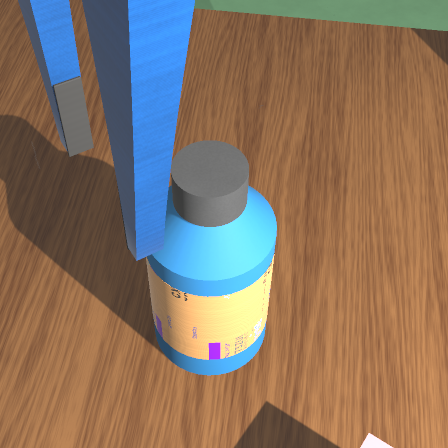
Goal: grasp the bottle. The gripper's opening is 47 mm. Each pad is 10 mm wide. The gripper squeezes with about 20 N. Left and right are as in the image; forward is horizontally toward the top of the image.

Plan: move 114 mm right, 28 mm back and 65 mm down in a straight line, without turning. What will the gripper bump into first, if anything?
The bottle
